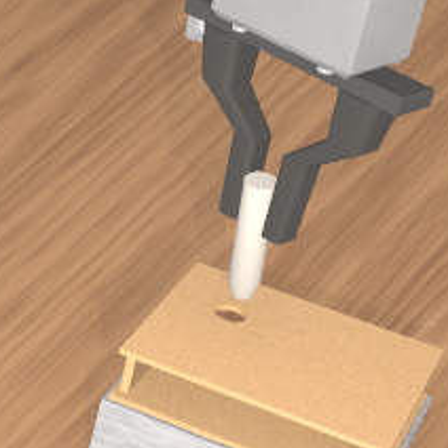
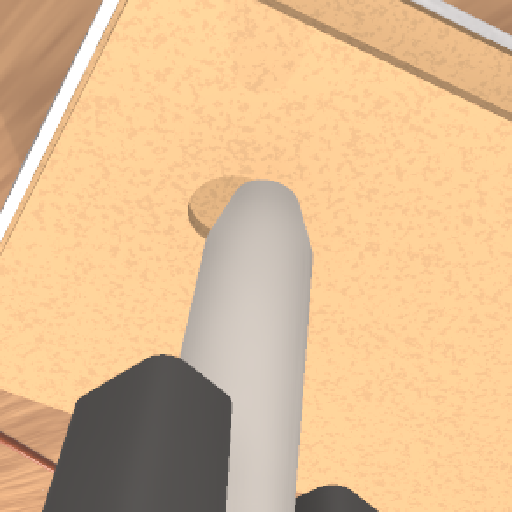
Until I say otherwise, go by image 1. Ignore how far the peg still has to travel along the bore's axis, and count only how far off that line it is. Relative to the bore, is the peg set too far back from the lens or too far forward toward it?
Too far back from the lens, 6.6 mm.
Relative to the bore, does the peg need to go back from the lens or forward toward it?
Forward toward the lens, 6.6 mm.
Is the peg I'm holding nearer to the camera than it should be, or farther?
It's farther than it should be.
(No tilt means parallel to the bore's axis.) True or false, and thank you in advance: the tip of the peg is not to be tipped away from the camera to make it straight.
True
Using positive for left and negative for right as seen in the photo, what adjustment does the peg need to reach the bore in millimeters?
+2.0 mm
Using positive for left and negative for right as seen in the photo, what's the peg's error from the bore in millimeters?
-2.0 mm
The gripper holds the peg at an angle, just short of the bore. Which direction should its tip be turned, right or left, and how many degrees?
Left, 4 degrees
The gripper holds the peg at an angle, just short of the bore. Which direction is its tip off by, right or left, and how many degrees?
Right, 4 degrees
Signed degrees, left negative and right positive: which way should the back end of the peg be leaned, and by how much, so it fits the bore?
+4°
